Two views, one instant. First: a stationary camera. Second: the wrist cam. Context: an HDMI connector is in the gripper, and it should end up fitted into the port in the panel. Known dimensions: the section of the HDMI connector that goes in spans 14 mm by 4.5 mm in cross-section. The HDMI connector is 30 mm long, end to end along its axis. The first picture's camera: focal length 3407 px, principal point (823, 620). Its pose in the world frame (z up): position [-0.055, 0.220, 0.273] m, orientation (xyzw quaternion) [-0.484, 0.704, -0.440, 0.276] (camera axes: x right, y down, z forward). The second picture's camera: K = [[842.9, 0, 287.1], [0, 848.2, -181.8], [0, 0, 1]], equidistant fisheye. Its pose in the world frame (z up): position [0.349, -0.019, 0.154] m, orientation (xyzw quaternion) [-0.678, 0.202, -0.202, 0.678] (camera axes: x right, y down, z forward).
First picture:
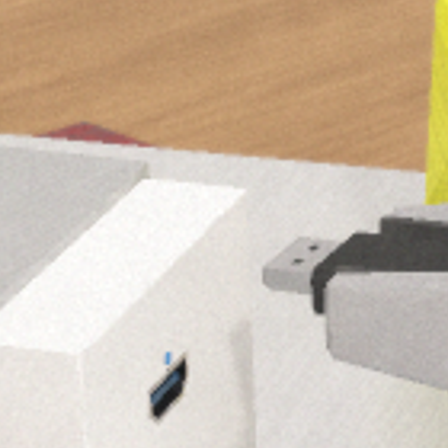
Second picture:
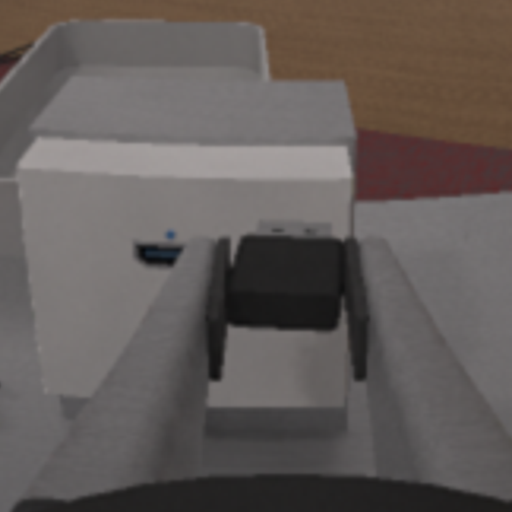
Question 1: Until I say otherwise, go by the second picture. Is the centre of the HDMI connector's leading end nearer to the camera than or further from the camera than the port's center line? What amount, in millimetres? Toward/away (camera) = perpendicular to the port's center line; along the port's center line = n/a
nearer, 14.9 mm

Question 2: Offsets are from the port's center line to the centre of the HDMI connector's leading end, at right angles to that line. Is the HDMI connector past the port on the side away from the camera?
No

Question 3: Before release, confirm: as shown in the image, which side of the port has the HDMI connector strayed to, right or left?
Right

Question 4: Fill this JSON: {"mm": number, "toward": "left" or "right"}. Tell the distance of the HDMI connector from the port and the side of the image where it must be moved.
{"mm": 23.8, "toward": "left"}

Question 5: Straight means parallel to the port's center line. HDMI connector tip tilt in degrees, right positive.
5
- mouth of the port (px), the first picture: (168, 390)
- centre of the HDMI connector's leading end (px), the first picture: (280, 264)
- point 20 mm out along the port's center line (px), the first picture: (296, 405)
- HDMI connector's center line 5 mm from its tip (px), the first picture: (310, 269)
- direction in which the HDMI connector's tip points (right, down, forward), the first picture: [-0.96, -0.15, 0.23]
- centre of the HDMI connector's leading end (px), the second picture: (295, 231)
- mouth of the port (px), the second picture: (171, 256)
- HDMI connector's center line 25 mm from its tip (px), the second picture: (284, 297)
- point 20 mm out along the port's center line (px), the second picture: (158, 306)
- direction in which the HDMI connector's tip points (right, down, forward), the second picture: [0.08, 0.01, 1.00]
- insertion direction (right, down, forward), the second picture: [0.00, 0.00, 1.00]
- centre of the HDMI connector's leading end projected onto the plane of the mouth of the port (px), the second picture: (295, 210)
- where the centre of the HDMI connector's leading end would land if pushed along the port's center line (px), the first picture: (223, 258)
